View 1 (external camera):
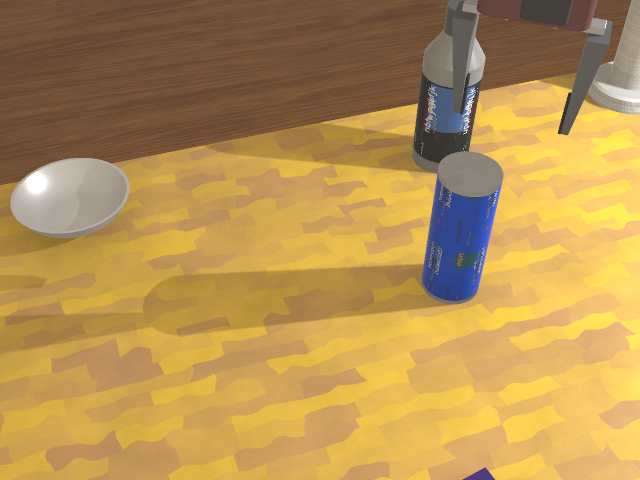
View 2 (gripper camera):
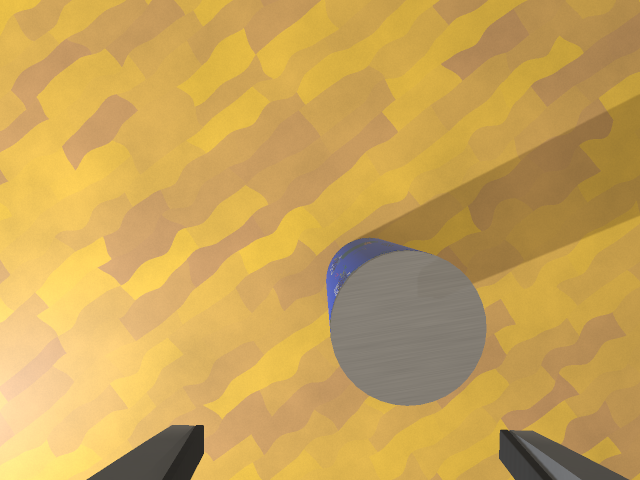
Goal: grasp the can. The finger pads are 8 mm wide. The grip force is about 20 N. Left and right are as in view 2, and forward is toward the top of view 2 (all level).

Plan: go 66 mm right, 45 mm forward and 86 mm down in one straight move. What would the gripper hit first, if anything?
The can
